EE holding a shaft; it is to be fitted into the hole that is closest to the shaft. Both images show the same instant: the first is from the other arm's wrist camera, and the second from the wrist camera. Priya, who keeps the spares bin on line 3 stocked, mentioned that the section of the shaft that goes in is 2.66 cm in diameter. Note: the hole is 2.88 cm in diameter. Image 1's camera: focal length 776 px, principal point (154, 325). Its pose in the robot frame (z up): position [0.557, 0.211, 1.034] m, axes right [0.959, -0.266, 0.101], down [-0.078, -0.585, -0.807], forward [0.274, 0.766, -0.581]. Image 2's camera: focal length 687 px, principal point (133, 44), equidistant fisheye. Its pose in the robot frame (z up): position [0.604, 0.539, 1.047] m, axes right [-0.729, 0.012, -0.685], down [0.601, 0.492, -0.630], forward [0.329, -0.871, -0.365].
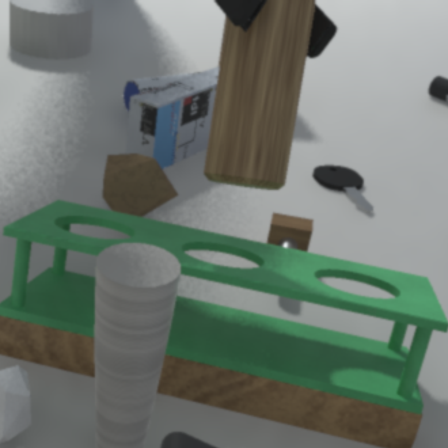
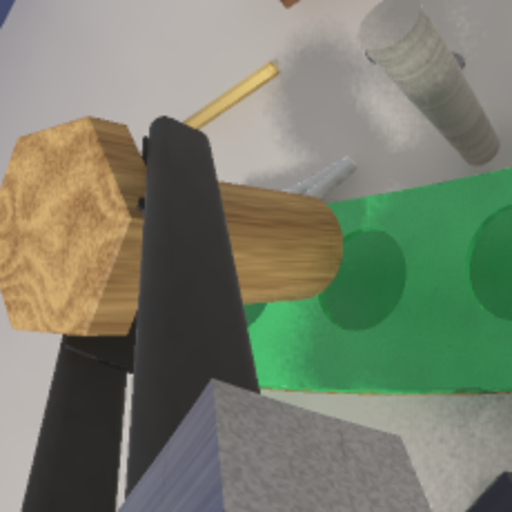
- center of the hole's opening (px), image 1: (222, 254)
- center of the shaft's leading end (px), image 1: (243, 185)
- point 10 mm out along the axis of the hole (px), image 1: (228, 225)
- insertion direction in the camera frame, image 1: [-0.16, 0.92, 0.35]
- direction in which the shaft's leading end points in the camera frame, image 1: [-0.14, 0.98, 0.15]
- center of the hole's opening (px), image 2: (360, 279)
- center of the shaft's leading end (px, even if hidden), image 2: (301, 247)
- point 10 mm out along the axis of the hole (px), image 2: (340, 272)
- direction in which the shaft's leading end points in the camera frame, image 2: [0.73, 0.25, 0.64]
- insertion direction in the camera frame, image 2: [0.75, 0.42, 0.51]
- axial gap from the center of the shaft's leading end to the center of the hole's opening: 24.9 mm
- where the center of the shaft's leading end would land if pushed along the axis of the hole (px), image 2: (354, 266)
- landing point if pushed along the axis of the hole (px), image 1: (228, 258)

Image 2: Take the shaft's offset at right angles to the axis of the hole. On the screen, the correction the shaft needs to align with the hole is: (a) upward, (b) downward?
(b) downward

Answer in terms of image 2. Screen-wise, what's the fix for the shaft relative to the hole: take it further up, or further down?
Take it further down on the screen.

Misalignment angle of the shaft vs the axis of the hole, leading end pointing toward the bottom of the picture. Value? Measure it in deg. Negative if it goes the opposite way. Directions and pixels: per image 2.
-10

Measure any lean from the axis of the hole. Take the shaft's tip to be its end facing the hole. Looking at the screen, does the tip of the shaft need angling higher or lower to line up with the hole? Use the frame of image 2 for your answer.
Lower

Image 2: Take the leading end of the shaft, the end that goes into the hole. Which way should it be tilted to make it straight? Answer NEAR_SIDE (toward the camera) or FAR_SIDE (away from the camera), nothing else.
NEAR_SIDE

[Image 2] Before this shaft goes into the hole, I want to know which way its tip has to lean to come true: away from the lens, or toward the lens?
Toward the lens

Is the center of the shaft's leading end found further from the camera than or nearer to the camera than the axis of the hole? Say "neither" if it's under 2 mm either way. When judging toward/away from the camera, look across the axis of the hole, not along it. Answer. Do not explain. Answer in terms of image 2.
further

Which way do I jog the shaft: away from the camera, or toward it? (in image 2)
toward
